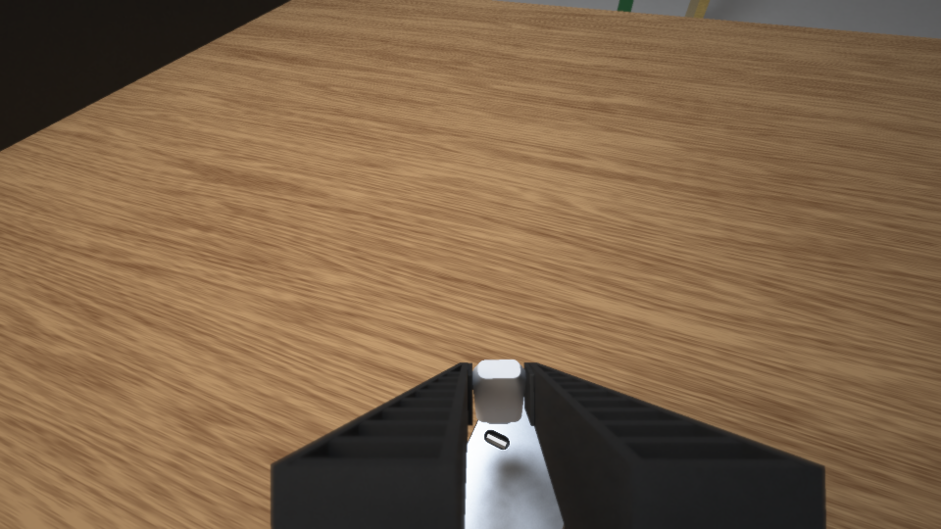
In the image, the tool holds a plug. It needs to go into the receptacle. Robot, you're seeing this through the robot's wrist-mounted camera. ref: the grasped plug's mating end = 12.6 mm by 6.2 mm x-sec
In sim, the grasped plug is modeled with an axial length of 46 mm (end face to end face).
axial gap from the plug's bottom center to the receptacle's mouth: 31.1 mm
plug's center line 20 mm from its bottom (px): (498, 398)
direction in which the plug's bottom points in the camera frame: [0.06, 0.66, 0.75]
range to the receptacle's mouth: 21.7 cm

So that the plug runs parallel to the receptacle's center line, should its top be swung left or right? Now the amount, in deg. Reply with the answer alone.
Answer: 2 deg right

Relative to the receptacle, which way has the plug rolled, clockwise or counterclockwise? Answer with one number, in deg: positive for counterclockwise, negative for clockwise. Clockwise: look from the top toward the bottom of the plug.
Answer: 25

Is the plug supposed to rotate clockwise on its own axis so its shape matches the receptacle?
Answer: yes
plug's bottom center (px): (498, 417)
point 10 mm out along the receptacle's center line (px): (497, 432)
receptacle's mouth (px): (496, 439)
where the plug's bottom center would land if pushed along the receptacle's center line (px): (496, 439)
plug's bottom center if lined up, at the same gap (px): (499, 417)
